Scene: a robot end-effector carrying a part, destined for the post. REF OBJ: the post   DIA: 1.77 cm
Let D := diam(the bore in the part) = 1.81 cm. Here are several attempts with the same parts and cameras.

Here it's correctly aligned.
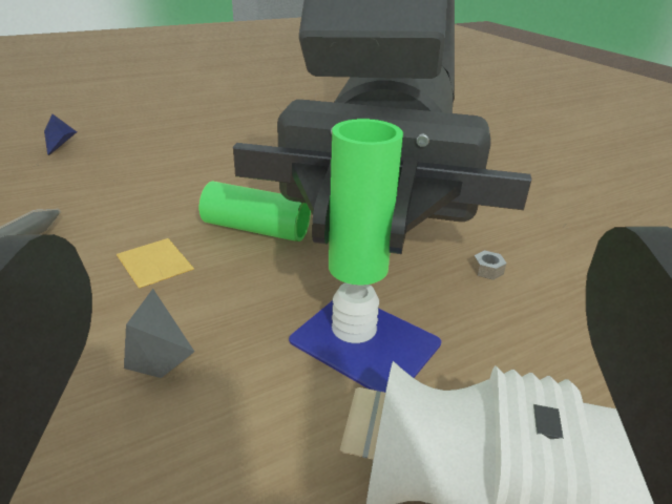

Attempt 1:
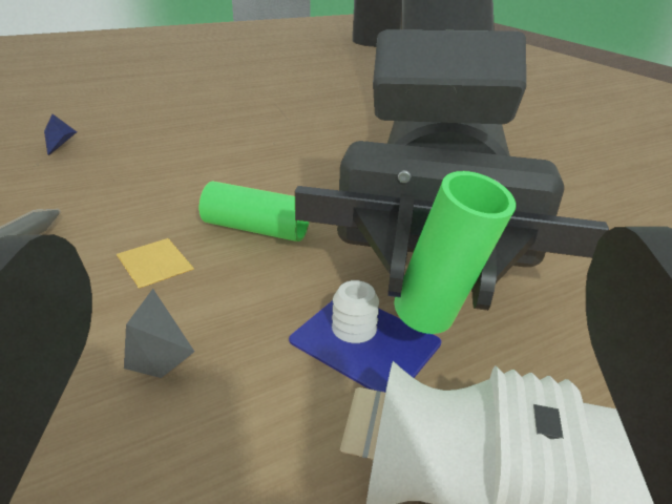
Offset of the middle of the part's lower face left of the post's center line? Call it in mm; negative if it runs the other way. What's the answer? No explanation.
-25.1

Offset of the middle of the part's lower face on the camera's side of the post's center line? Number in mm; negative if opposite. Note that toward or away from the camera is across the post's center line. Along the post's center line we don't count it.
8.6

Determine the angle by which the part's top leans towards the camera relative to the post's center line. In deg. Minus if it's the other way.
8

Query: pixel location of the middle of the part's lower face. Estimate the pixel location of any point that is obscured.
x=423, y=309
